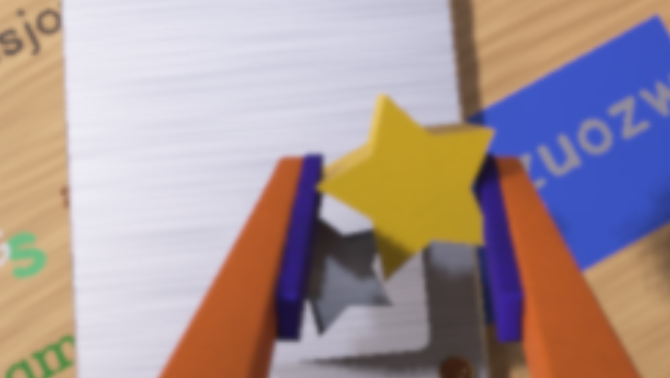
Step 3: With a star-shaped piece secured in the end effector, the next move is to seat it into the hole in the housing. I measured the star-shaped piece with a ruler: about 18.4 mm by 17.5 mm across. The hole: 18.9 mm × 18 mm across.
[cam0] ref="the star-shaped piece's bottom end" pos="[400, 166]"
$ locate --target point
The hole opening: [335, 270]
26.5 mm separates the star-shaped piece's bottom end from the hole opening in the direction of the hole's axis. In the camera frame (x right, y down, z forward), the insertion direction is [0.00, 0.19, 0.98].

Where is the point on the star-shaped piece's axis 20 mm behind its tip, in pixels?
[407, 176]
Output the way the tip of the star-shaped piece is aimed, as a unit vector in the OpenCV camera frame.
[-0.04, 0.02, 1.00]
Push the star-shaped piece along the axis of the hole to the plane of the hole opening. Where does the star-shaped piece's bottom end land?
[400, 187]
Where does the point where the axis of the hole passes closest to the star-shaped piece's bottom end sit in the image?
[324, 262]
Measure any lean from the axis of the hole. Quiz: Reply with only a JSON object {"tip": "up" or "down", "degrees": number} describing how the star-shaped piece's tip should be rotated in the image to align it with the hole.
{"tip": "down", "degrees": 9.6}
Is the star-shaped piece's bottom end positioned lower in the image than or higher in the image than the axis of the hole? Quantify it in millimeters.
higher, 12.1 mm
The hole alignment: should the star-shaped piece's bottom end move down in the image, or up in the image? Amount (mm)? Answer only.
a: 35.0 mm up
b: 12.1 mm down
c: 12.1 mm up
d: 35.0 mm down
b
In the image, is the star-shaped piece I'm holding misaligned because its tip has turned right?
No
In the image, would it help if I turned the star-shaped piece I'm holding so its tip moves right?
Yes
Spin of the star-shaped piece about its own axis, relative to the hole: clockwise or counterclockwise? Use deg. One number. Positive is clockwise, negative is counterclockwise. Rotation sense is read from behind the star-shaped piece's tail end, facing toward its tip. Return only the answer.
5.1
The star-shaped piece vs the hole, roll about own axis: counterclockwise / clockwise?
clockwise
